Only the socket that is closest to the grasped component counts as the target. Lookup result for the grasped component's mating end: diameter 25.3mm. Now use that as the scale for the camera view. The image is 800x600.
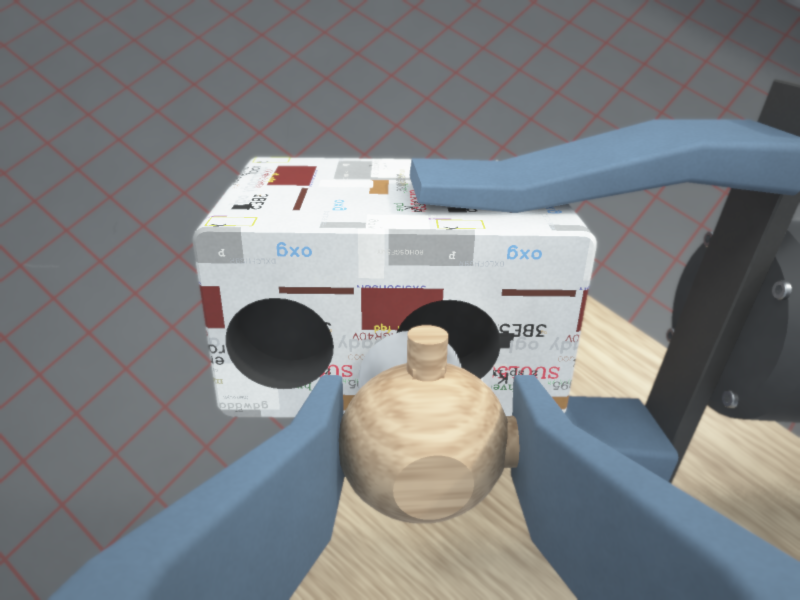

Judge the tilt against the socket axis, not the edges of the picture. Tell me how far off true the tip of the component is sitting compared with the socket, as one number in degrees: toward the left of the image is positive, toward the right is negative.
5°
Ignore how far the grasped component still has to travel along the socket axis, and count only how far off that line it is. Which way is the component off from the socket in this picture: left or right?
left
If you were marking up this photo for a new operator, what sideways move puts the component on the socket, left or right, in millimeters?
Right, 9.8 mm
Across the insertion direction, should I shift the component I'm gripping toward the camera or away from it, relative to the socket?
I should shift it toward the camera.
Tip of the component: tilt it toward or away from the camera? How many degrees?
Toward, 4°
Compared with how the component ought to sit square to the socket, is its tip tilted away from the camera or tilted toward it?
Away from the camera
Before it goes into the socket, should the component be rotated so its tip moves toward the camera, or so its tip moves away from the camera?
It should be rotated so its tip moves toward the camera.
